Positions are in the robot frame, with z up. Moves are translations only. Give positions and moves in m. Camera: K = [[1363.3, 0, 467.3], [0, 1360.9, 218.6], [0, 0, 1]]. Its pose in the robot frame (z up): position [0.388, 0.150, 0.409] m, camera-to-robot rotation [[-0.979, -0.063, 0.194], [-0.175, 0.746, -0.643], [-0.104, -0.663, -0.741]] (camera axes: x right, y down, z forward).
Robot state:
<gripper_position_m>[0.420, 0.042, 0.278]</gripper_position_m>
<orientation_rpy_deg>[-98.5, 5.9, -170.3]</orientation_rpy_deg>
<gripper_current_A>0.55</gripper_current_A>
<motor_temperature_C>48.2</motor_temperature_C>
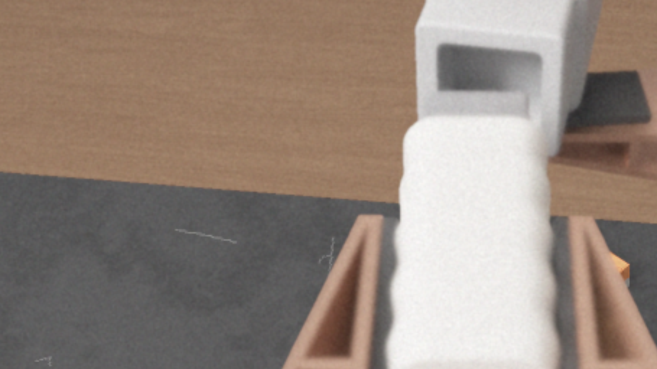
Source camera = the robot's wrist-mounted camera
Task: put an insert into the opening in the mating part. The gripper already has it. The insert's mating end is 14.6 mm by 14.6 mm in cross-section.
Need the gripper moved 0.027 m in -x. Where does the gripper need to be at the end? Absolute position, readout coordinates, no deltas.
[0.393, 0.042, 0.278]

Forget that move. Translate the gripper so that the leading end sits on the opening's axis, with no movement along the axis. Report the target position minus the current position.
[0.000, 0.000, 0.000]
